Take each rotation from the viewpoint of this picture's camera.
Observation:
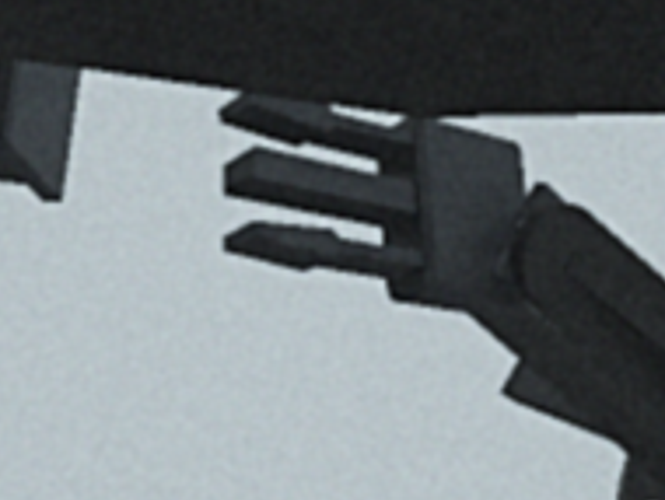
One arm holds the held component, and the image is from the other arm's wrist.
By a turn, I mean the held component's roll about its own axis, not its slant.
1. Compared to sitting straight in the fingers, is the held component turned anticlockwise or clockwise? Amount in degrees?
27 degrees anticlockwise
